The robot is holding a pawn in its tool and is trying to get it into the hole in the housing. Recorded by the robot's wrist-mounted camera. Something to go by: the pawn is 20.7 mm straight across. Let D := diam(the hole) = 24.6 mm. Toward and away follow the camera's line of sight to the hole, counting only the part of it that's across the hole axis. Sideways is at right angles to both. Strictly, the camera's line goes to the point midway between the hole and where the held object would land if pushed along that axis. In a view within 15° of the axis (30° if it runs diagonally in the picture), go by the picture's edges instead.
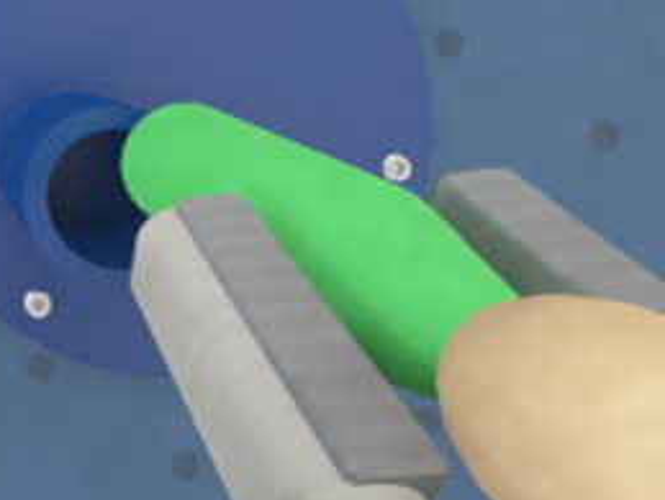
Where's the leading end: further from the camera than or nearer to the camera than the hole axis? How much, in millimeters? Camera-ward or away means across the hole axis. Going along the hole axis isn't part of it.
4.4 mm further
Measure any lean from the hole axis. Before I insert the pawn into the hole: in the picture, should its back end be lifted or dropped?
Lifted
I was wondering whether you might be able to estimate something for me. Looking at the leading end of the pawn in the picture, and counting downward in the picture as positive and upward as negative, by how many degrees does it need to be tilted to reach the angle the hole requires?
+5°
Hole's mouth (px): (117, 198)
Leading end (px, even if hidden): (183, 163)
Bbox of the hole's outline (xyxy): [46, 128, 189, 270]
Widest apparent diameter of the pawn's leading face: 121 px
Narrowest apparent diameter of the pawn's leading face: 114 px
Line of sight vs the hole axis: 26 degrees
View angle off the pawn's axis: 31 degrees
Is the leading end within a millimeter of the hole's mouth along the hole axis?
No
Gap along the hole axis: 4.2 mm
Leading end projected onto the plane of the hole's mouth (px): (171, 157)
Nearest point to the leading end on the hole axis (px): (127, 206)
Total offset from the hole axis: 11.9 mm
